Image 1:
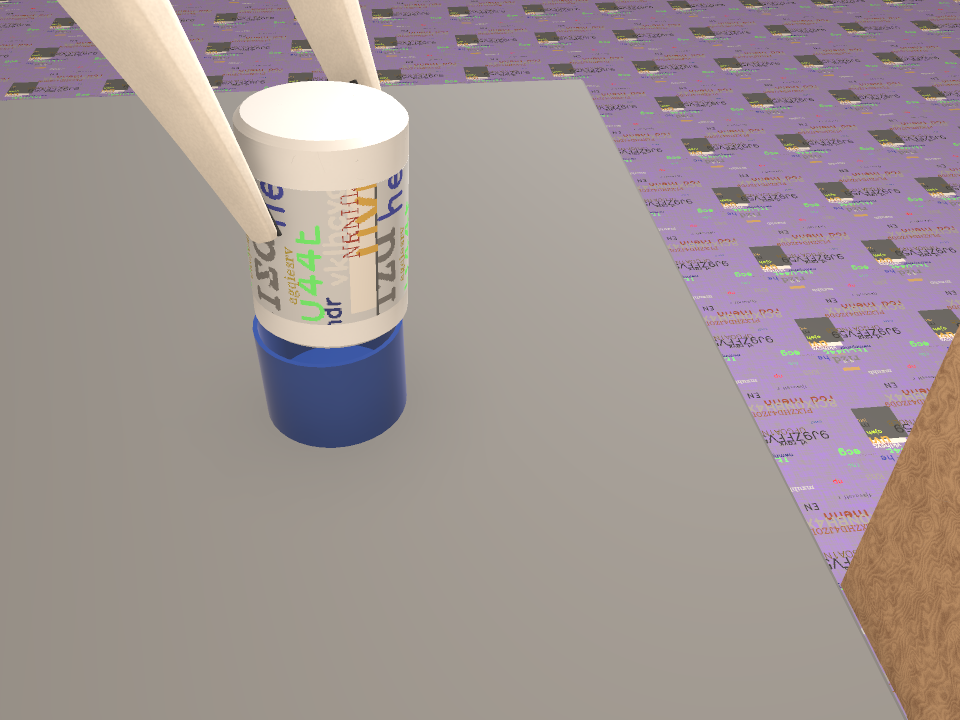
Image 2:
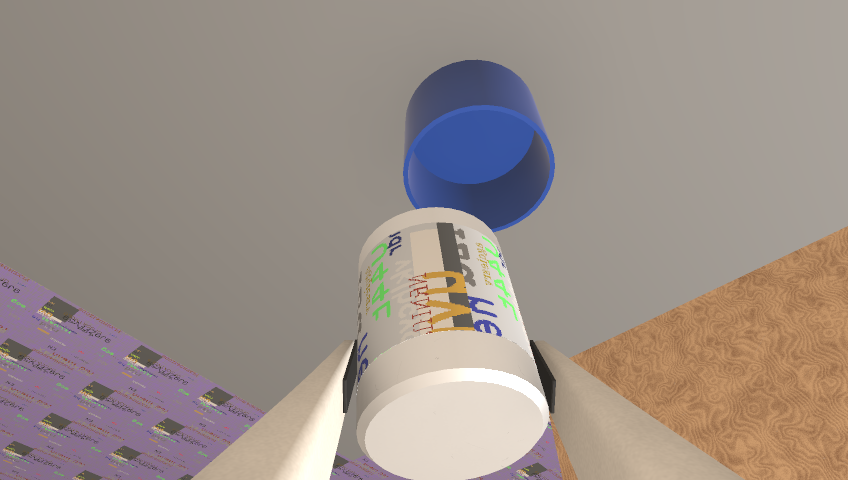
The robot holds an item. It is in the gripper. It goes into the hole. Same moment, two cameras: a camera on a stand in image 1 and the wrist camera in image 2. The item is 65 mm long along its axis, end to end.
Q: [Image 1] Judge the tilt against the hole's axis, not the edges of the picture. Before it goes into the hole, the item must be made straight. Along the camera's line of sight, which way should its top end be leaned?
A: Toward the camera

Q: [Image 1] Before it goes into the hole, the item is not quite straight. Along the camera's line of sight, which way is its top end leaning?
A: Away from the camera

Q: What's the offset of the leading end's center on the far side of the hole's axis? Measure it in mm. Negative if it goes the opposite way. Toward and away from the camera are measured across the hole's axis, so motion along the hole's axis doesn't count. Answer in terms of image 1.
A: -25.6

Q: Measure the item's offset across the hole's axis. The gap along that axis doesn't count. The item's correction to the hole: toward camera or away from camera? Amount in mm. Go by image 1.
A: Away from camera, 25.6 mm.

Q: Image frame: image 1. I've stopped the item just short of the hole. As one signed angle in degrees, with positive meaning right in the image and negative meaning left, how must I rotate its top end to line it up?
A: -2.9°

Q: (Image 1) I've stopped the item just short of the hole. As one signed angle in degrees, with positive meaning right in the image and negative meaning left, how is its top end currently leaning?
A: 2.9°

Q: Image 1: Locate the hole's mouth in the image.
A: [328, 318]

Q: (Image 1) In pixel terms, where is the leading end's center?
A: [332, 307]

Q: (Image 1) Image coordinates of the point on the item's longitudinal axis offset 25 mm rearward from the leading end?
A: [328, 238]

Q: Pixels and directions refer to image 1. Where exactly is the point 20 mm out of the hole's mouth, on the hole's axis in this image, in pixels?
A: [322, 272]

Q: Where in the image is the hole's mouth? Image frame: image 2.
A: [478, 175]

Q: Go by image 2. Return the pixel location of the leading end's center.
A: [429, 261]

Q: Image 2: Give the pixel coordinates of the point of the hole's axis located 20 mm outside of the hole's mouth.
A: [483, 209]

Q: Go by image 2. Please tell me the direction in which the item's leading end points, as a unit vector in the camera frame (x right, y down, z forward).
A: [-0.08, -0.62, 0.78]

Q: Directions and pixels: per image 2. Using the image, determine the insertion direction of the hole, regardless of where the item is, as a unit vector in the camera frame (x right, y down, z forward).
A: [-0.01, -0.63, 0.78]

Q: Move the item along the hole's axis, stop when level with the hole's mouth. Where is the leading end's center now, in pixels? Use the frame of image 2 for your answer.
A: [428, 219]

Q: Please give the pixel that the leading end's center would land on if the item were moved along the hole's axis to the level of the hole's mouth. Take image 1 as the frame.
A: [338, 364]
